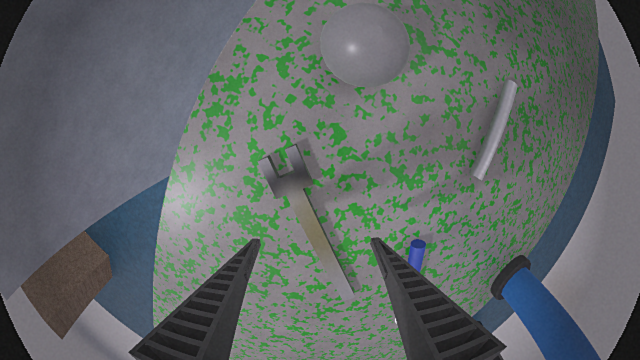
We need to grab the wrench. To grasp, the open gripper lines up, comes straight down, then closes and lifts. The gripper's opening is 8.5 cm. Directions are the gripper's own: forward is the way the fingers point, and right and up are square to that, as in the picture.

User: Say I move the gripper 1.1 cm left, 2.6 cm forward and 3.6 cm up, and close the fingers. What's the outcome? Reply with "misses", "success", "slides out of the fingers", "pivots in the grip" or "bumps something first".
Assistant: success
